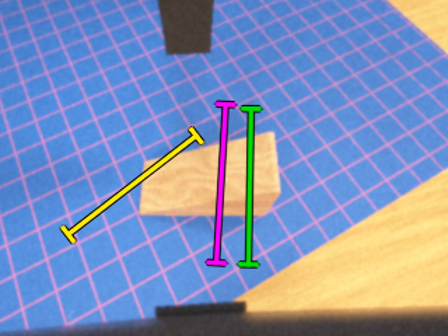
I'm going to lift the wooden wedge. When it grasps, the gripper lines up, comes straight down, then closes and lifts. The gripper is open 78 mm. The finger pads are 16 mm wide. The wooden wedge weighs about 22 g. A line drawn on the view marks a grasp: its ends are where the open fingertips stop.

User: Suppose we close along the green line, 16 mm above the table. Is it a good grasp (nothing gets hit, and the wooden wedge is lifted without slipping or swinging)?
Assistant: Yes
